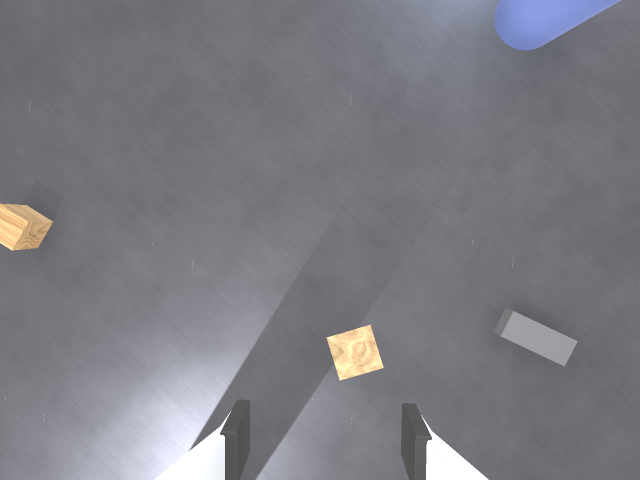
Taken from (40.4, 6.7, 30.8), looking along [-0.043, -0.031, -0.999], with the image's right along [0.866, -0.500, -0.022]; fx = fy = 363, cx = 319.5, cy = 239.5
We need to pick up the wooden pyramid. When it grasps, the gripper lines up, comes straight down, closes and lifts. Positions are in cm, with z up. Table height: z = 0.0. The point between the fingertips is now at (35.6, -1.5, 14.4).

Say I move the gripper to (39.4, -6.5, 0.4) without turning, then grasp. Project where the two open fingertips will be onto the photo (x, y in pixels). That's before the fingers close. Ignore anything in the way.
(353, 362) and (436, 363)

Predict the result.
A finger hits the wooden pyramid on the way in.
